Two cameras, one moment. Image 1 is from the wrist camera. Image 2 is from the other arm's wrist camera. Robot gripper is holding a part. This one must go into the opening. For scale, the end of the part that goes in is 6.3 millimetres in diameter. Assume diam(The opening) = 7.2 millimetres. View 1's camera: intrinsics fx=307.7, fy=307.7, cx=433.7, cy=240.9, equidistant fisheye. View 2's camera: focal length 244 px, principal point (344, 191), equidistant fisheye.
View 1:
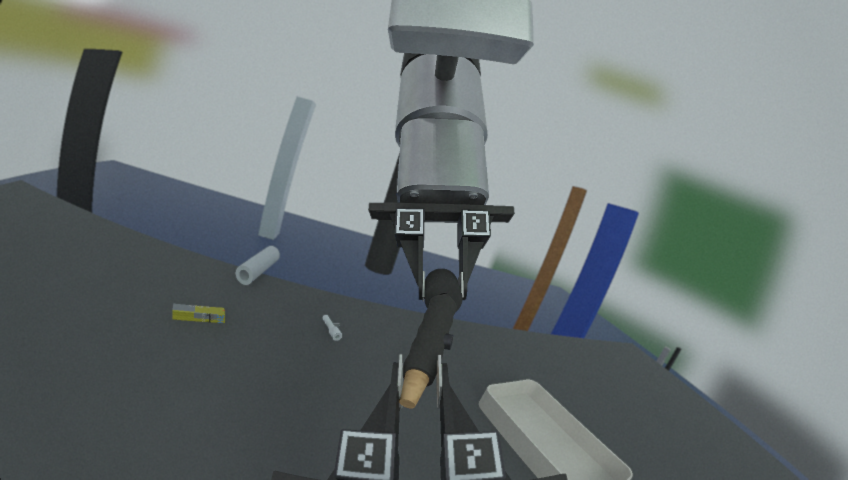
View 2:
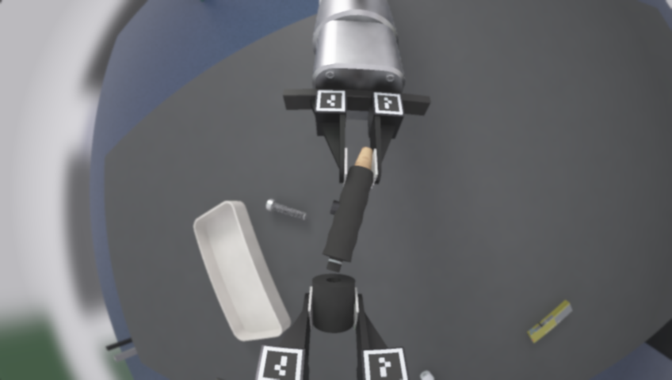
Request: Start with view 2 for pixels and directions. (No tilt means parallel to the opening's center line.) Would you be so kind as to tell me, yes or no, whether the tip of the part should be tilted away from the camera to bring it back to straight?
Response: Yes

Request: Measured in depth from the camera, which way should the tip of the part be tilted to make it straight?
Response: Away from the camera

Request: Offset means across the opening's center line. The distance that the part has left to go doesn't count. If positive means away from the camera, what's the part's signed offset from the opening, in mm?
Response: -2.7 mm

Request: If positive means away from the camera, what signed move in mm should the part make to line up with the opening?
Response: +2.7 mm

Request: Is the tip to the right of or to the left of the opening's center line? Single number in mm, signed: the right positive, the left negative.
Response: -0.6

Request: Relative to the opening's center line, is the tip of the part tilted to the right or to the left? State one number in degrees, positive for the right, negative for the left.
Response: -15

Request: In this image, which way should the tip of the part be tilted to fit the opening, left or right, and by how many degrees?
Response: Right, 15 degrees
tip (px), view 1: (445, 298)
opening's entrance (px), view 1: (443, 299)
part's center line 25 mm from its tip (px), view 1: (433, 331)
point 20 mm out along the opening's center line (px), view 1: (446, 315)
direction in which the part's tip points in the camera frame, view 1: [0.24, -0.46, 0.86]
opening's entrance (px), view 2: (333, 279)
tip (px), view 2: (332, 270)
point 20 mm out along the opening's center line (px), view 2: (334, 239)
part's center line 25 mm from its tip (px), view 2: (347, 220)
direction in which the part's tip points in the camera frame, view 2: [-0.28, 0.91, -0.32]
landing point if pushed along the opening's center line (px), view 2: (332, 281)
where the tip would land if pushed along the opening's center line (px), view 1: (444, 294)
